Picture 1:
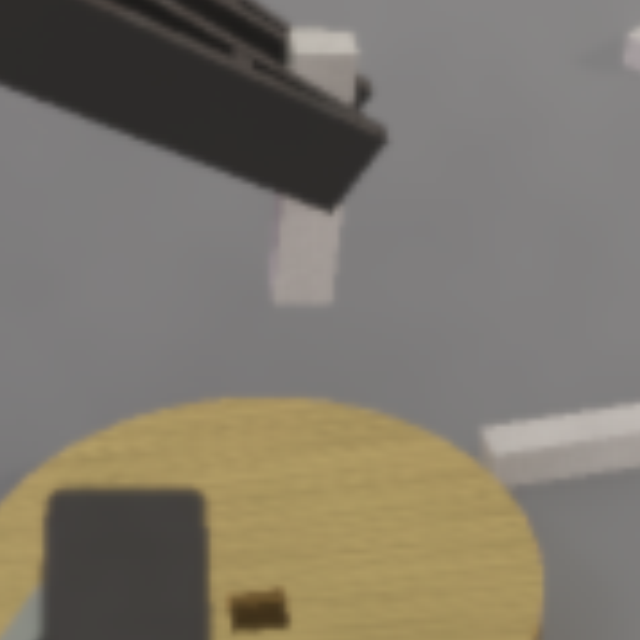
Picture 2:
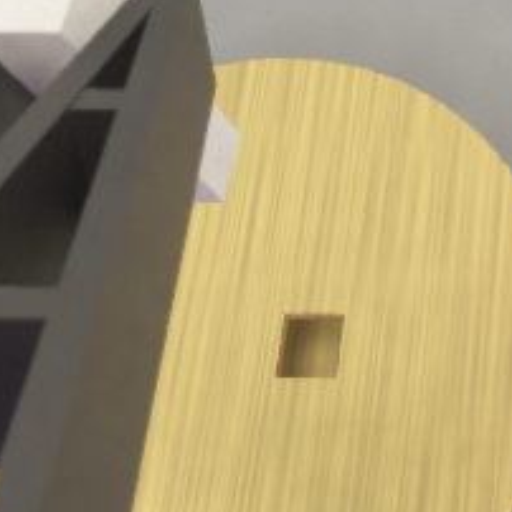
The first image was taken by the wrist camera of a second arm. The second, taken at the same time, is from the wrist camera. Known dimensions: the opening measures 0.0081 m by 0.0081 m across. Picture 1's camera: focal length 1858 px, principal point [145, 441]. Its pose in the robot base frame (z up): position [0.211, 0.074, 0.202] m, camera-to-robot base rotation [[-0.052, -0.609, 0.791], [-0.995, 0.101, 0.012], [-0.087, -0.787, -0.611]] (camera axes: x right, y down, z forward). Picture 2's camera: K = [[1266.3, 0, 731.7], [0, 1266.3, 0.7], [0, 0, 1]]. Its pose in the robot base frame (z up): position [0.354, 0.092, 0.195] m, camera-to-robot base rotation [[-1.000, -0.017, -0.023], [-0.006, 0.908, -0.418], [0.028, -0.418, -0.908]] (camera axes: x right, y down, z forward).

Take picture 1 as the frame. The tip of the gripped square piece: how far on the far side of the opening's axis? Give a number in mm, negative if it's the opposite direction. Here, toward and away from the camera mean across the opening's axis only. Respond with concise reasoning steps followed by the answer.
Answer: Picture 1: leading end at [299, 290], opening at [257, 609]
Picture 2: leading end at [196, 168], opening at [308, 345]
Let g be the gap along the axis, d the offset away from picture 1's camera, and s the offset to the right in picture 1
s ≈ 7.8 mm
In picture 1 it looks 38.7 mm out along the axis: 0.73 g + 0.68 d - 0.01 s = 38.7
In picture 2 it looks 18.6 mm out along the axis: 0.32 g + 0.86 d + 0.39 s = 18.6
Solving: g = 55.5 mm, d = -2.6 mm
Answer: -2.6
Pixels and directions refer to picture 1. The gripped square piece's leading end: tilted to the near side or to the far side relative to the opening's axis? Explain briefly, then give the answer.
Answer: If it were straight, the gripped square piece would be seen about 57° from end-on
It's seen about 62° from end-on
Its rear end leans 62 - 57 = 5° to the far side, so its leading end points to the near side
Answer: near side
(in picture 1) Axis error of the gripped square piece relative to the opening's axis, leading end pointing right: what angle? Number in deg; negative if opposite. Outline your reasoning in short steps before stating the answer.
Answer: Leading end at [299, 290]
30 mm back along its center line: [321, 59]
If it were straight, that would be at [289, 68]
The difference has a component of 32.7 px right
At about 8.84 px/mm, that's 32.7 / 8.84 = 3.7 mm
Its rear end leans asin(3.7 / 30) = 7° that way, so its leading end points left
Answer: -7
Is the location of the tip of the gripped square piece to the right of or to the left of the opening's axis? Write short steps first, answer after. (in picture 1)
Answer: Leading end at [299, 290], opening at [257, 609]
Gap along the axis ≈ 55.8 mm
Pushed straight in, it lands at [313, 620]
Its miss has a component of 55.2 px right
Scale that way ≈ 7.05 px/mm
Offset = 55.2 / 7.05 = 7.8 mm
Answer: right
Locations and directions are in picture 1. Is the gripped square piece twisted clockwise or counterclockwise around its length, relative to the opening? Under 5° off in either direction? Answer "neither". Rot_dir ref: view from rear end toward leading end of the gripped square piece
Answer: neither
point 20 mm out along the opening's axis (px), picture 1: [250, 502]
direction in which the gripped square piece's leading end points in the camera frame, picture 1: [-0.04, 0.83, 0.55]
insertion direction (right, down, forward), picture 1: [0.09, 0.79, 0.61]
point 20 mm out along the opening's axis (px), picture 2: [262, 317]
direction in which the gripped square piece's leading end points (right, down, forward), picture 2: [0.04, 0.53, 0.85]
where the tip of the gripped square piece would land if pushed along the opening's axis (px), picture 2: [341, 289]
